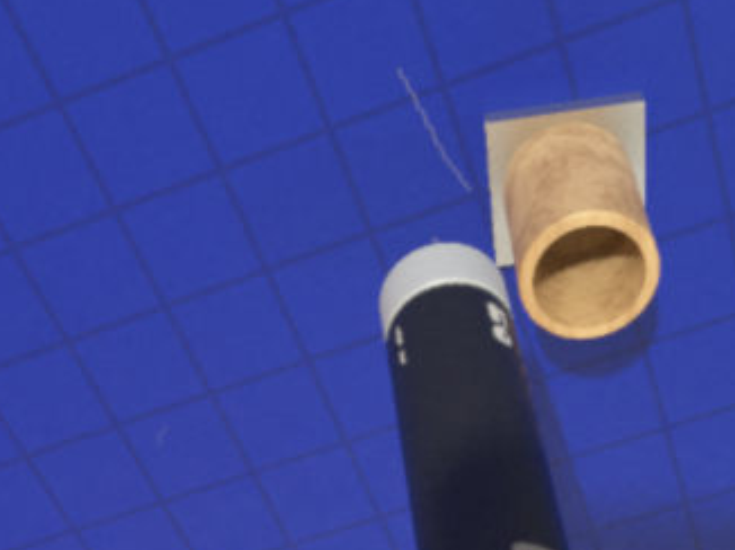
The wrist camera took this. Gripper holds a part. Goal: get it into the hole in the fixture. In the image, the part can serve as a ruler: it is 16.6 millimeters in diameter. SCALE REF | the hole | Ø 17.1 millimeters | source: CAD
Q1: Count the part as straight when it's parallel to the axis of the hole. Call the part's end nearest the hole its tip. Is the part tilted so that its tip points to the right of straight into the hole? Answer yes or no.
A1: no

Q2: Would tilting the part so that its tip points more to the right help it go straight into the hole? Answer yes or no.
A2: yes

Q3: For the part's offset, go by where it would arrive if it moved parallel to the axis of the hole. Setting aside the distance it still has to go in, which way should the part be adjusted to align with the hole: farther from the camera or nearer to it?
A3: Farther

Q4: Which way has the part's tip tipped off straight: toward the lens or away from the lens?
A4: Toward the lens, by 2°.

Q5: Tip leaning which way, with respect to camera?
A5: Toward the camera.

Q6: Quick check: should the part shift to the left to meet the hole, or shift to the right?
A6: It should shift to the right.
